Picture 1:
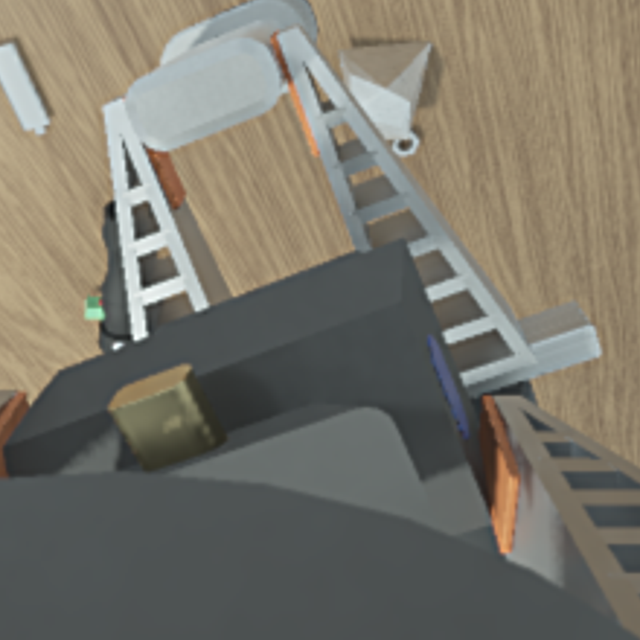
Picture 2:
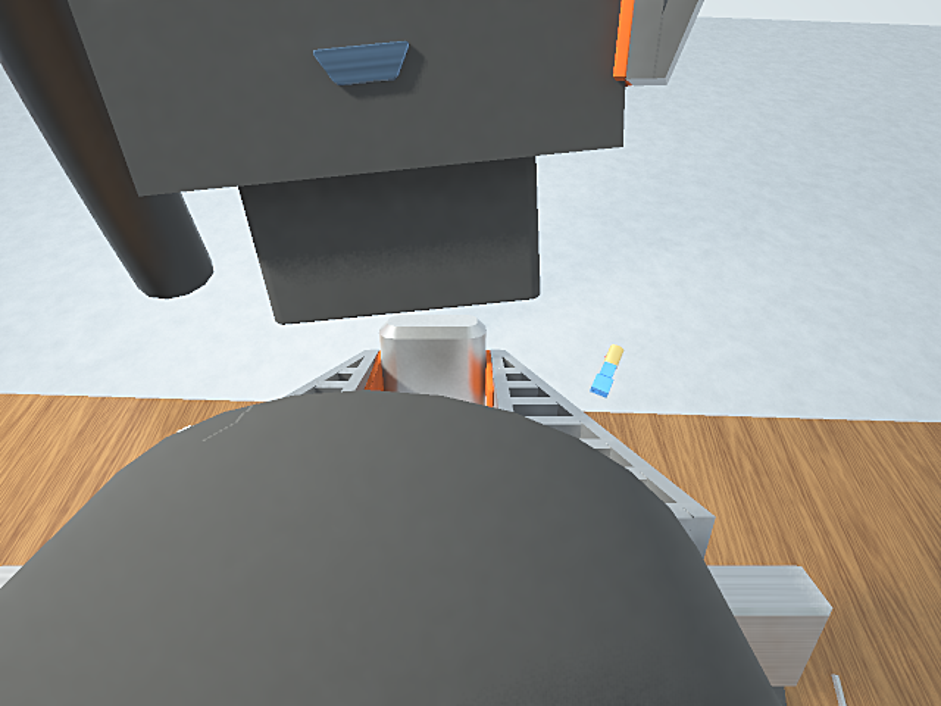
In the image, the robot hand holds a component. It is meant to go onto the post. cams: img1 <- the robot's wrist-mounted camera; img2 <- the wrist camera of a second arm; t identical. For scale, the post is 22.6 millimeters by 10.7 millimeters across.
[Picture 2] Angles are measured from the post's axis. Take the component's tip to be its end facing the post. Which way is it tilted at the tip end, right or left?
right
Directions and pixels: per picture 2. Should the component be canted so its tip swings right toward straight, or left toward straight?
Left
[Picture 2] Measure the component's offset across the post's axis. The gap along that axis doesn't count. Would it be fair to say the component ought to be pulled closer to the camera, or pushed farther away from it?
pushed
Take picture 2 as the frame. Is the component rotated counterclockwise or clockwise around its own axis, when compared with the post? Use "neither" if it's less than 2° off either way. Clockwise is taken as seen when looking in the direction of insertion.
counterclockwise
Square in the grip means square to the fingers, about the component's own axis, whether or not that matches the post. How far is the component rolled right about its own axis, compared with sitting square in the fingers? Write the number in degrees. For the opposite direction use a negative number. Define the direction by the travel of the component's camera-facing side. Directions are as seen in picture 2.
24
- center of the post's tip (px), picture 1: (200, 97)
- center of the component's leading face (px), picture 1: (284, 349)
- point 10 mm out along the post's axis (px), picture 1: (191, 107)
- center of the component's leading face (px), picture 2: (413, 288)
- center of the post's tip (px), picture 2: (432, 320)
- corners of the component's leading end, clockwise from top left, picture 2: (314, 279), (519, 258), (542, 299), (272, 326)
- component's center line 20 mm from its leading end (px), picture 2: (388, 121)
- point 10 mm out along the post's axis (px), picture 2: (431, 274)
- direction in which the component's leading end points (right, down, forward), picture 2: [0.09, 0.91, 0.41]
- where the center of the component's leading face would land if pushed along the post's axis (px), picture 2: (418, 401)
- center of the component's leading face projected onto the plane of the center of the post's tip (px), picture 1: (290, 307)
